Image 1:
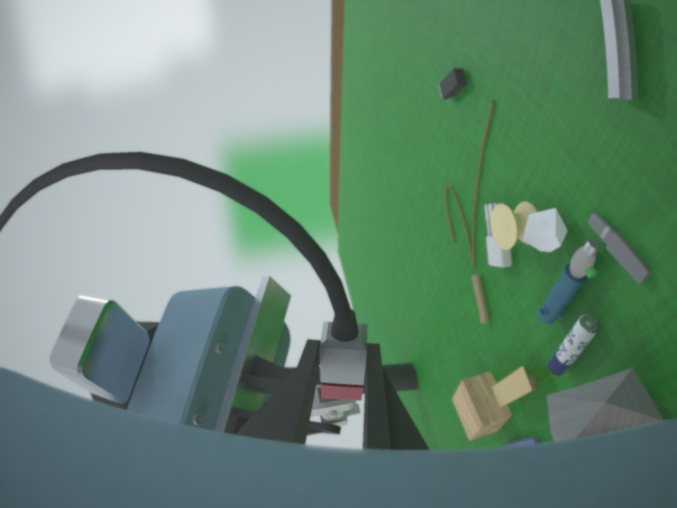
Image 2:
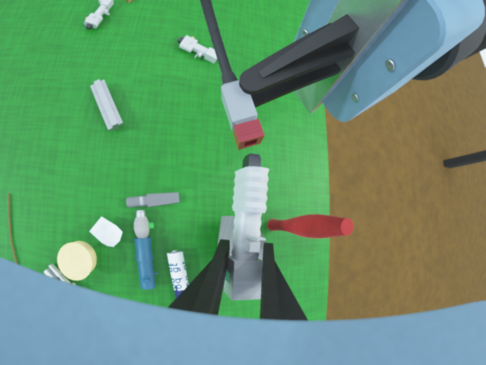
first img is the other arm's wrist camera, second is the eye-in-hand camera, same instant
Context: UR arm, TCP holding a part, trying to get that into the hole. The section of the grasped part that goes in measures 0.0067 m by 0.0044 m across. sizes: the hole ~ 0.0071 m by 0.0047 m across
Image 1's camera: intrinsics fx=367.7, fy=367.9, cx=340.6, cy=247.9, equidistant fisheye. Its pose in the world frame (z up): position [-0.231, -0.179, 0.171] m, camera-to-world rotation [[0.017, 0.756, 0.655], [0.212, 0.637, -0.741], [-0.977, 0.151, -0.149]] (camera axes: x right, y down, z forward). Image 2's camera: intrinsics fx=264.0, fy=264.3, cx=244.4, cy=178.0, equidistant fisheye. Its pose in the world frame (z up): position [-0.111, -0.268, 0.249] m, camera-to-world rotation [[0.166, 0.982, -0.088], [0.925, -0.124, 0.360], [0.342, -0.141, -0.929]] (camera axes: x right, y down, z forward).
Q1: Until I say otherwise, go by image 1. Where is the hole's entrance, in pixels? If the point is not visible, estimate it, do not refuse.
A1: [342, 386]
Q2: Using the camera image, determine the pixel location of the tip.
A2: [328, 391]
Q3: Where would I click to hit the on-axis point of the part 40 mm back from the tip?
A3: [332, 412]
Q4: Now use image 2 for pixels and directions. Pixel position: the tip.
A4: [252, 155]
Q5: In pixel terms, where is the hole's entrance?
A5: [250, 143]
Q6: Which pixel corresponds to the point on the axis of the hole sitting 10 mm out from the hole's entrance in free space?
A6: [259, 168]
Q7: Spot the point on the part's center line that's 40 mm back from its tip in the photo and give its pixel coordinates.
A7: [243, 270]
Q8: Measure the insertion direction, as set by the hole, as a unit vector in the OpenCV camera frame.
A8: [-0.30, -0.95, 0.10]
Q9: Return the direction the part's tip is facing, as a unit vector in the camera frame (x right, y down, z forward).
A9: [0.07, -0.99, 0.13]
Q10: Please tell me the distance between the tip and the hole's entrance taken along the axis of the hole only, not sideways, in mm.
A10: 5 mm
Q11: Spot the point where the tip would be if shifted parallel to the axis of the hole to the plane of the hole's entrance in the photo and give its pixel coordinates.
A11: [247, 141]
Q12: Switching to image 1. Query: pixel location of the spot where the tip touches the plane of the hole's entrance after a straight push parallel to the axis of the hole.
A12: [328, 381]
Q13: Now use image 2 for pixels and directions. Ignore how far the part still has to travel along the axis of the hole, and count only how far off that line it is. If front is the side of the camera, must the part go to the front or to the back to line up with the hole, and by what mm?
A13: To the back, 5 mm.
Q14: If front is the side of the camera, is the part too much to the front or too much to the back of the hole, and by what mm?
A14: Too much to the front, 5 mm.
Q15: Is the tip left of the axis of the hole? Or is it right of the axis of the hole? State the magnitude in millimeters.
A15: Left, 1 mm
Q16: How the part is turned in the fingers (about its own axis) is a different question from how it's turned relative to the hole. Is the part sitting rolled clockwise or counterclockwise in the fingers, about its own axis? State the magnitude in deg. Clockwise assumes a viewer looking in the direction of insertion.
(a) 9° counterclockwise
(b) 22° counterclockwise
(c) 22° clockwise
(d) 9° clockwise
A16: c
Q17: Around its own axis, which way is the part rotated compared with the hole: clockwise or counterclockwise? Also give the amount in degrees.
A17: Clockwise, 15°
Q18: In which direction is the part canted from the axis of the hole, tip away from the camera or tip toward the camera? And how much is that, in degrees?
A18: Away, 4°
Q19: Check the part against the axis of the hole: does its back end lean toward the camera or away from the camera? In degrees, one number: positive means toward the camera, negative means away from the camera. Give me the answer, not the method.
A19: 4
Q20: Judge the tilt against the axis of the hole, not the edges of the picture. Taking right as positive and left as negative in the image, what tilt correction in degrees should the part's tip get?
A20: -22°
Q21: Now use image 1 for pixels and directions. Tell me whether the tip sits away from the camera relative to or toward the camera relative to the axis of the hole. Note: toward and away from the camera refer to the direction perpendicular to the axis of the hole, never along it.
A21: Away
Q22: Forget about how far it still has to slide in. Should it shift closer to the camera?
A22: Yes
